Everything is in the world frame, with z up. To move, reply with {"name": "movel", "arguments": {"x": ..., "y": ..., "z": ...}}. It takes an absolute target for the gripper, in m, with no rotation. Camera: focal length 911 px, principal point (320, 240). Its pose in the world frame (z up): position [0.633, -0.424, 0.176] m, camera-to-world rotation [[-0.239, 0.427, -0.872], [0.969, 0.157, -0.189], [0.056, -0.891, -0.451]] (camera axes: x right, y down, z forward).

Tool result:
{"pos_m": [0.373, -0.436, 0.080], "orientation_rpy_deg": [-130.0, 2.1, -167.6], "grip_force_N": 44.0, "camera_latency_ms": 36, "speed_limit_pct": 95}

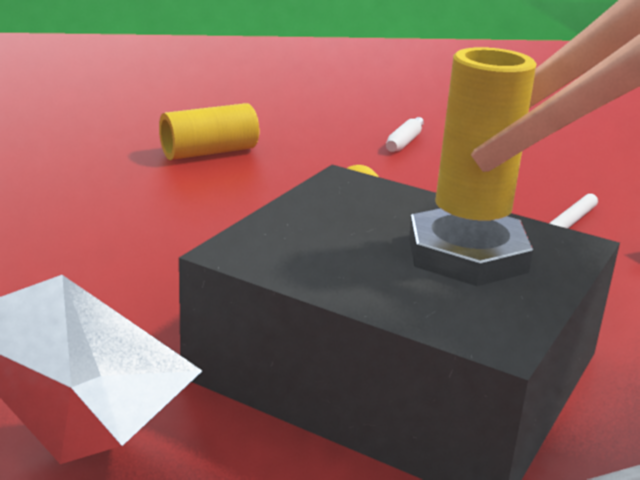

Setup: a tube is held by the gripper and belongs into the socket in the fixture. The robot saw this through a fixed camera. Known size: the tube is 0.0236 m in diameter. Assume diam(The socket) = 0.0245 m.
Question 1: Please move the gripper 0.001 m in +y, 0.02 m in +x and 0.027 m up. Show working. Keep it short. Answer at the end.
Now at [0.373, -0.436, 0.080]
Move by [0.020, 0.001, 0.027]
x: 0.373 + 0.020 = 0.393
y: -0.436 + 0.001 = -0.435
z: 0.080 + 0.027 = 0.107
=> {"name": "movel", "arguments": {"x": 0.393, "y": -0.435, "z": 0.107}}
